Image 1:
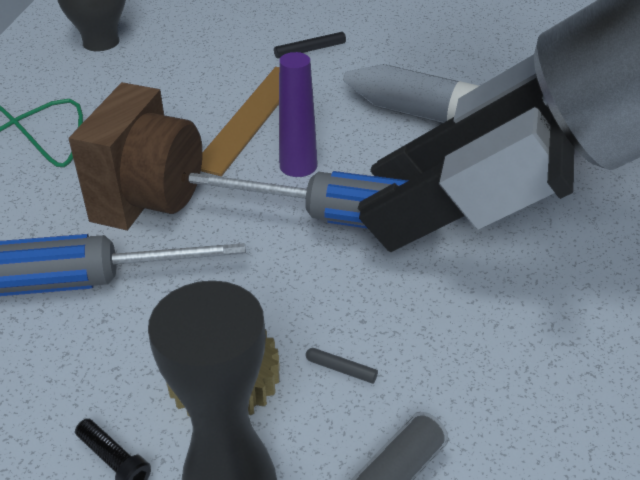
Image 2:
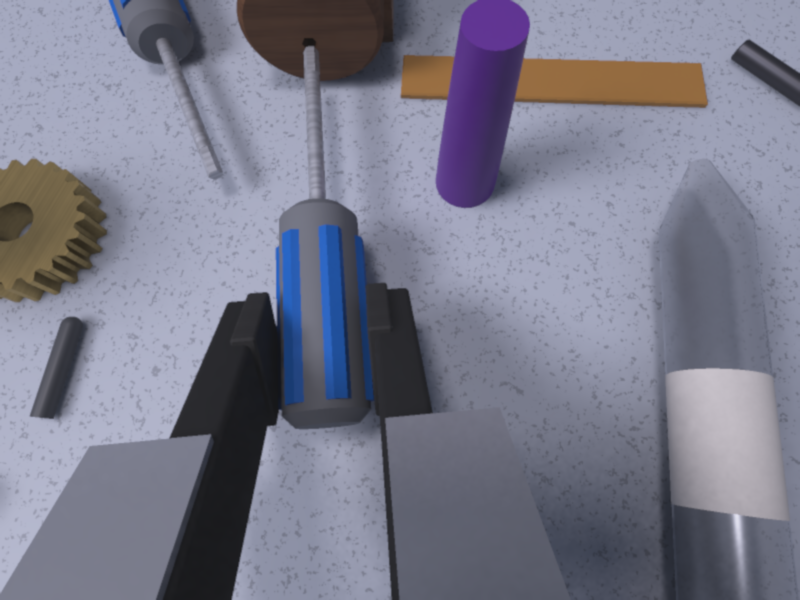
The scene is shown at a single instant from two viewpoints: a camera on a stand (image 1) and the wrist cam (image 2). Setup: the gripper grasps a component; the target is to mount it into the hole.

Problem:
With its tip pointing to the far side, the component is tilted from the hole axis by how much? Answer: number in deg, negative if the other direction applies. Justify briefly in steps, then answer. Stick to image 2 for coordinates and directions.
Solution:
Tip at (311, 51)
50 mm back along its center line: (317, 185)
If it were straight, that would be at (301, 187)
The difference has a component of 2.6 px to the near side
At about 1.78 px/mm, that's 2.6 / 1.78 = 1.5 mm
Its tail end leans asin(1.5 / 50) = 2° that way, so its tip points to the far side
=> 2
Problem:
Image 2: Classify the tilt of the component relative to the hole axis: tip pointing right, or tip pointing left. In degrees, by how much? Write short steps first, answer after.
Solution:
Tip at (311, 51)
50 mm back along its center line: (317, 185)
If it were straight, that would be at (301, 187)
The difference has a component of 15.7 px right
At about 3.51 px/mm, that's 15.7 / 3.51 = 4.5 mm
Its tail end leans asin(4.5 / 50) = 5° that way, so its tip points left
=> Left, 5 deg
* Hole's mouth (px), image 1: (183, 177)
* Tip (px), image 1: (190, 177)
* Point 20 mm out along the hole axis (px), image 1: (222, 185)
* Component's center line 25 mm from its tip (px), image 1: (240, 184)
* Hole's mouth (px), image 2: (309, 43)
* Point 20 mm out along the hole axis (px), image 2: (306, 94)
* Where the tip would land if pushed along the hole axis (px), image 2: (311, 43)
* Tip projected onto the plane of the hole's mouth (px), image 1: (184, 176)
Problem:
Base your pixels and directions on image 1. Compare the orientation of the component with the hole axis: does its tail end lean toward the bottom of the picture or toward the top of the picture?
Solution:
Up
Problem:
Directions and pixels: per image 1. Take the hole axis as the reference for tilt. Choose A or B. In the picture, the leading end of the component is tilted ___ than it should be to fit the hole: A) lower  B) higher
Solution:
A
